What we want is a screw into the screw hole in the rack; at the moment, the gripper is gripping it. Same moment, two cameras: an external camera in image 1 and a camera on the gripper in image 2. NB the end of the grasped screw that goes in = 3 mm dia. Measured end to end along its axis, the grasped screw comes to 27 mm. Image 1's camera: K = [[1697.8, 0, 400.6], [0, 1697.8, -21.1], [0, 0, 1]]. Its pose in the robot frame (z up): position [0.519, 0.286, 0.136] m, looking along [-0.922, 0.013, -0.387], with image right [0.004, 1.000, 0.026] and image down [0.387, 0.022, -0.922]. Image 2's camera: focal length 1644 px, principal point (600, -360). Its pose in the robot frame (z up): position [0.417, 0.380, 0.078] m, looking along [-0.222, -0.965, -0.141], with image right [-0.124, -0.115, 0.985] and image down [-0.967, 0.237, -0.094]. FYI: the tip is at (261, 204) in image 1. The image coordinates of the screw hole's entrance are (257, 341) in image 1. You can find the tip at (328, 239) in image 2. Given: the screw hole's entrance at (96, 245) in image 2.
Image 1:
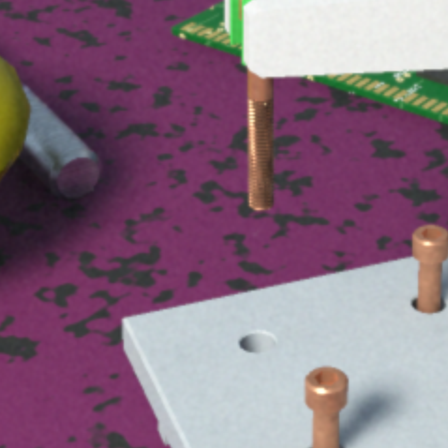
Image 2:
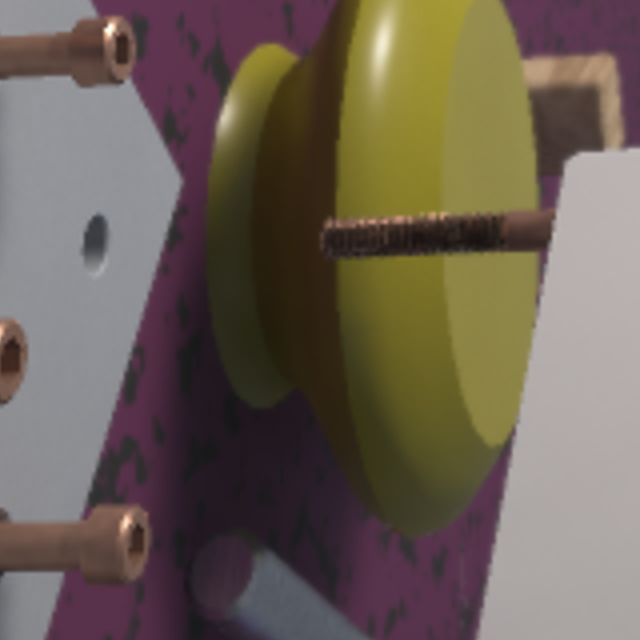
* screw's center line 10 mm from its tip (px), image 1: (261, 127)
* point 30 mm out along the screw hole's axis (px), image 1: (255, 118)
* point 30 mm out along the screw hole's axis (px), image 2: (472, 228)
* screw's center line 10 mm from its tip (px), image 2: (456, 233)
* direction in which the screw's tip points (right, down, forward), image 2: [-0.99, 0.09, 0.14]
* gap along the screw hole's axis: 19 mm
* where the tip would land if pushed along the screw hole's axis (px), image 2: (93, 250)
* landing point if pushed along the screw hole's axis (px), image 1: (262, 341)
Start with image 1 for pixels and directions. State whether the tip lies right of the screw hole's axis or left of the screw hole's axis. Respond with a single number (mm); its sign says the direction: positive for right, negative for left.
1
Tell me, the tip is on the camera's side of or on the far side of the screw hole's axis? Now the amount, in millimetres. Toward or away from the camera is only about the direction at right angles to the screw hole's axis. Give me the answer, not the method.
0 mm
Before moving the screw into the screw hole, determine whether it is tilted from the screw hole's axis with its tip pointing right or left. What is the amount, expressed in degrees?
0 degrees
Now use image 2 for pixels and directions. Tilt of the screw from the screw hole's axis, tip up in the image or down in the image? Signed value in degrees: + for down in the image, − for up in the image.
0
